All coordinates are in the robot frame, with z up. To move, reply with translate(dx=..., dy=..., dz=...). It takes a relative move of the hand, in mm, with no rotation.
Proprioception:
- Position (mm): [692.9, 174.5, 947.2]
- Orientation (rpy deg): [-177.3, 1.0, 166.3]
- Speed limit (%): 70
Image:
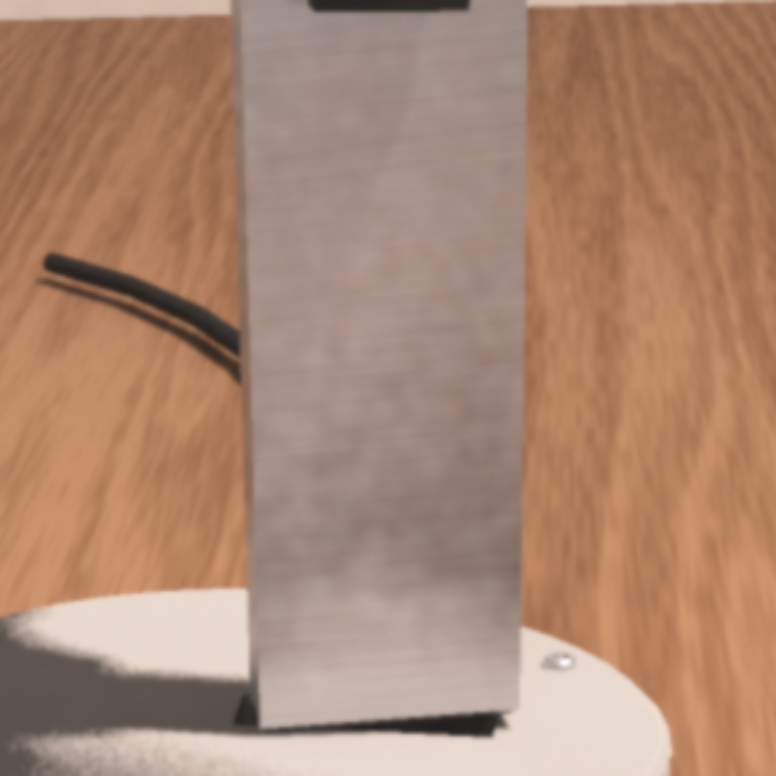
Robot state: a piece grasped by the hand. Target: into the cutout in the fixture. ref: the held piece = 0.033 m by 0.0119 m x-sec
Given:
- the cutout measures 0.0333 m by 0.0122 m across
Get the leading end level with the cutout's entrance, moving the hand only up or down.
translate(dx=0.0, dy=0.0, dz=-1.1)
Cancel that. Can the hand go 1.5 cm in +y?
translate(dx=0.0, dy=15.0, dz=0.0)
